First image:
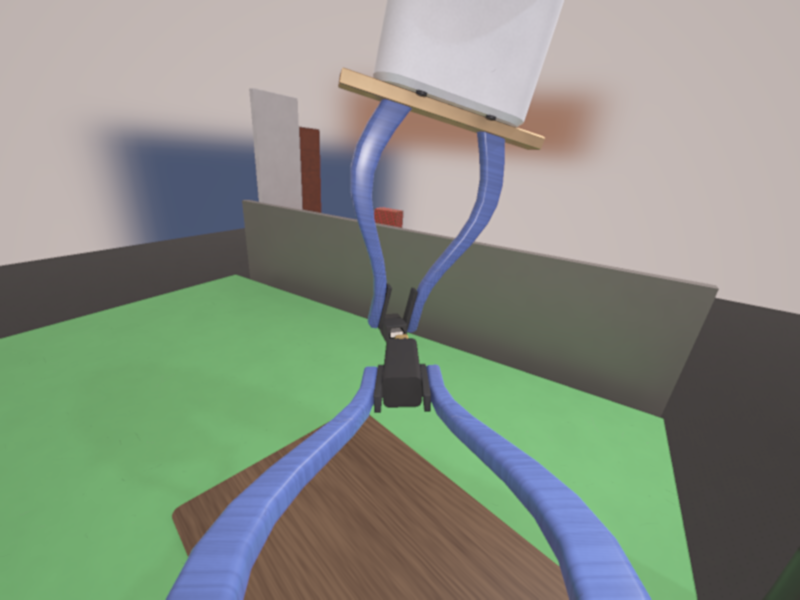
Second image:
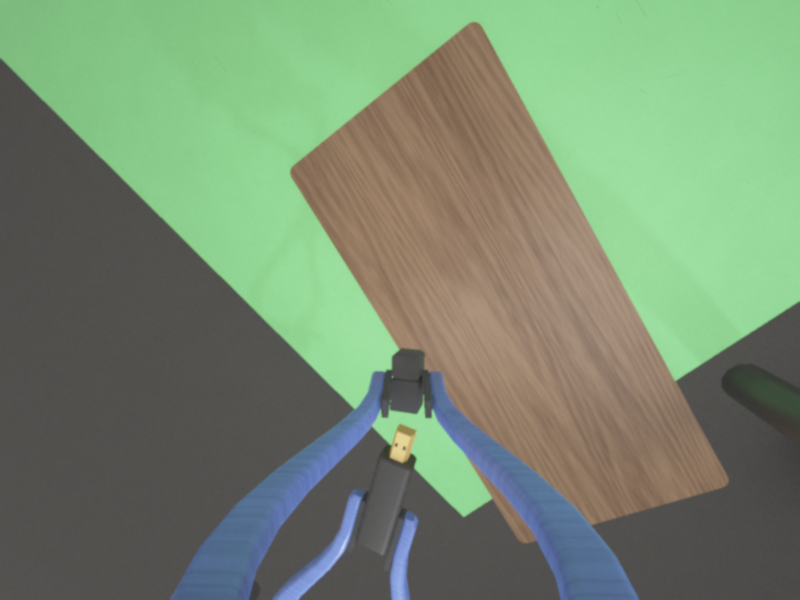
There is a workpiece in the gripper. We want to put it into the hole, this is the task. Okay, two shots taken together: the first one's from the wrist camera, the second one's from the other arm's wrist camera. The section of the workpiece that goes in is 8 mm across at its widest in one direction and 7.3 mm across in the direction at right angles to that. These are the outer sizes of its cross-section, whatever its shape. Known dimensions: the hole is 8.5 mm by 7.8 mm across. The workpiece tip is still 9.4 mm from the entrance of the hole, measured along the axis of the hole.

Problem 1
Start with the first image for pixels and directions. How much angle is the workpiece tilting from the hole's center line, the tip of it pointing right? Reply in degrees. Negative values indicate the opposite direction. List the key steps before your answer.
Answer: Tip at (401,341)
50 mm back along its center line: (402,390)
If it were straight, that would be at (433,387)
The difference has a component of 30.7 px left
At about 2.6 px/mm, that's 30.7 / 2.6 = 11.8 mm
Its back end leans asin(11.8 / 50) = 14° that way, so its tip points right
Answer: 14
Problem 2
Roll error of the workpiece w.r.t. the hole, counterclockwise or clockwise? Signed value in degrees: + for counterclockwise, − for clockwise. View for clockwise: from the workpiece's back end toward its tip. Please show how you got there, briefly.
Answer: Across its tip, its midline runs from (393,341) to (409,341)
Matched to the hole, that would run from (393,341) to (409,341)
So it's rolled about 0°
Answer: 0
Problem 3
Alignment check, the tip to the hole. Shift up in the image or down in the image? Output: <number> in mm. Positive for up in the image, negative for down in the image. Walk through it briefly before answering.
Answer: Tip at (401,341), hole at (397,335)
Gap along the axis ≈ 9.4 mm
Pushed straight in, it lands at (397,335)
Its miss has a component of 0.2 px down in the image
Scale that way ≈ 1.76 px/mm
Offset = 0.2 / 1.76 = 0.1 mm
Answer: 0.1
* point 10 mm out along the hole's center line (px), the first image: (401,341)
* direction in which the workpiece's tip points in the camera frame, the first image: [0.00, -0.25, 0.97]
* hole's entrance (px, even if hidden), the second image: (406,408)
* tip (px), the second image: (406,430)
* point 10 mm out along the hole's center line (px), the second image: (405,431)
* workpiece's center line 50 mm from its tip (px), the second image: (375,534)
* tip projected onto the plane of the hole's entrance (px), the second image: (407,408)
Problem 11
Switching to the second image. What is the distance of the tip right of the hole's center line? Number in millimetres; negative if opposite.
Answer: 0.1
